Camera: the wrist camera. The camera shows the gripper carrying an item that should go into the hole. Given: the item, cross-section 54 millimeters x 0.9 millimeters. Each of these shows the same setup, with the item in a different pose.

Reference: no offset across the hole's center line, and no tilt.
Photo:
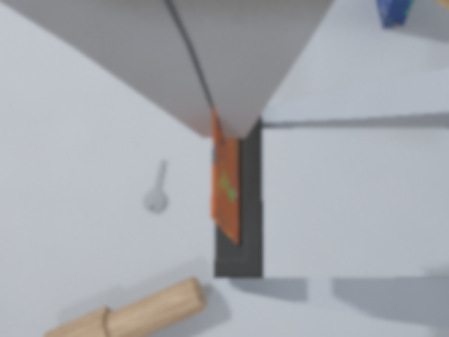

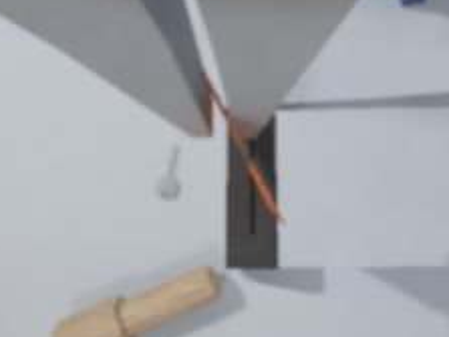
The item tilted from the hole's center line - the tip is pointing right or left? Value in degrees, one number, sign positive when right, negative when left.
2

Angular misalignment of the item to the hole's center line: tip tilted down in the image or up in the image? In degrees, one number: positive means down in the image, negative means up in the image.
-2

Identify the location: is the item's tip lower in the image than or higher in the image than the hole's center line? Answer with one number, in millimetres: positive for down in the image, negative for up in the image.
0

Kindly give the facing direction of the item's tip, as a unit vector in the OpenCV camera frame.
[0.08, 0.23, 0.97]

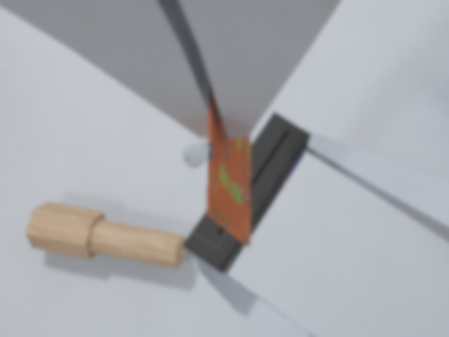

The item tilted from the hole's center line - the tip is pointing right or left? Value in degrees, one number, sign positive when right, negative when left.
4

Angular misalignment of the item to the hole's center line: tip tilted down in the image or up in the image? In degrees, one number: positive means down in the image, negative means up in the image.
1

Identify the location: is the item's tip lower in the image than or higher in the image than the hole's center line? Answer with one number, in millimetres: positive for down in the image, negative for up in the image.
3

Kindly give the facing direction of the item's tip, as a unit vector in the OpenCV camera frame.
[0.08, 0.31, 0.95]
